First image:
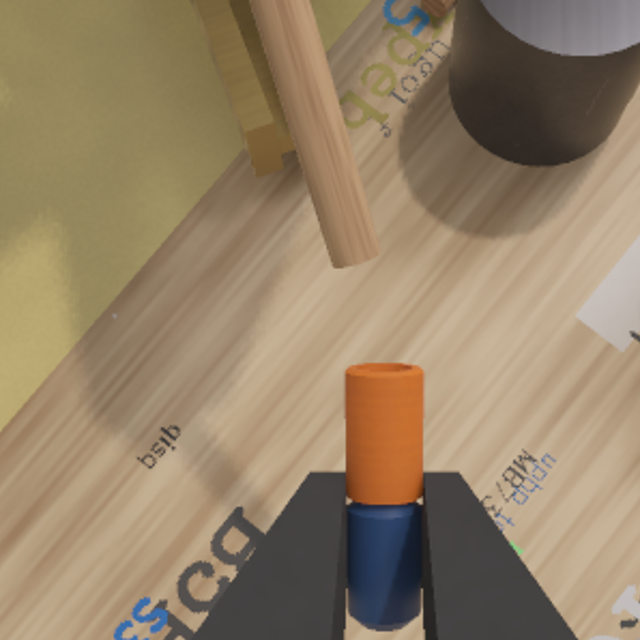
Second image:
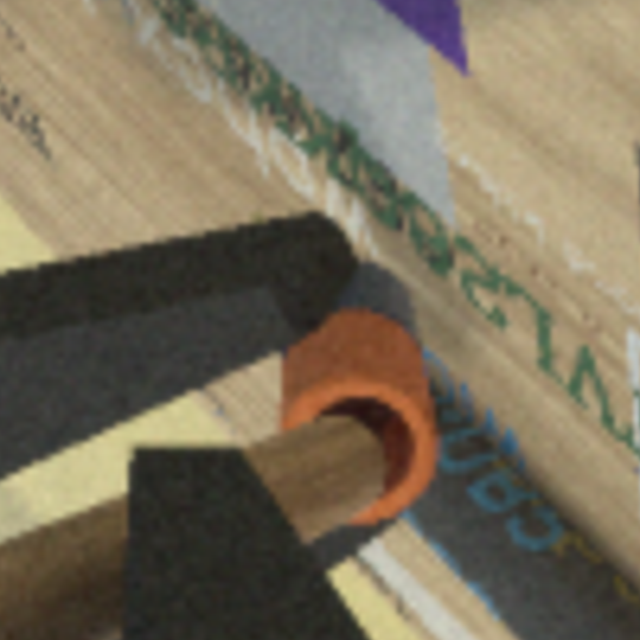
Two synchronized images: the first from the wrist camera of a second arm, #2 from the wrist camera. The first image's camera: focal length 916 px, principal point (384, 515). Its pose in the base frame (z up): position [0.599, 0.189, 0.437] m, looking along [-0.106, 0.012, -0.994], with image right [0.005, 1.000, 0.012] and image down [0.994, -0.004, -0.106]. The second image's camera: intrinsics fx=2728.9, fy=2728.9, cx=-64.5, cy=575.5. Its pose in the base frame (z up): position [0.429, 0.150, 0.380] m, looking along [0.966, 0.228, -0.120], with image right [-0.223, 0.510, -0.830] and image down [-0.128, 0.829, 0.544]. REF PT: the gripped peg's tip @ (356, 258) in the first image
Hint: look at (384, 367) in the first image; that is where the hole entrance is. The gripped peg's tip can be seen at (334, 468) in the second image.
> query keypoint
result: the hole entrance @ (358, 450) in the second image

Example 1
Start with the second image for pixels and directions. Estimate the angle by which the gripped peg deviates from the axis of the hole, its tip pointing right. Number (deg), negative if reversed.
17
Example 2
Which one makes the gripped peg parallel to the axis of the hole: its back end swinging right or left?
right
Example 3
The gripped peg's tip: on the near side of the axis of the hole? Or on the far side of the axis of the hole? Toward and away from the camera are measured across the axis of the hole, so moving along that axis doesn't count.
near side
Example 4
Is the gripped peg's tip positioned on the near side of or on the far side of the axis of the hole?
near side
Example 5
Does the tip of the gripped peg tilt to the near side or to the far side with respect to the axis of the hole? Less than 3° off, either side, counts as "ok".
far side
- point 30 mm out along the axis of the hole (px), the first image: (384, 70)
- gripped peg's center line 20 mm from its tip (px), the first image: (296, 58)
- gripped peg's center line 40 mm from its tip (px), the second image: (31, 605)
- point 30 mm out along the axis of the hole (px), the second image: (373, 638)
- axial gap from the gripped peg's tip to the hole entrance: 12 mm
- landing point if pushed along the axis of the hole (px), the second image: (331, 406)
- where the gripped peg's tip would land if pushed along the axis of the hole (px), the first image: (357, 367)
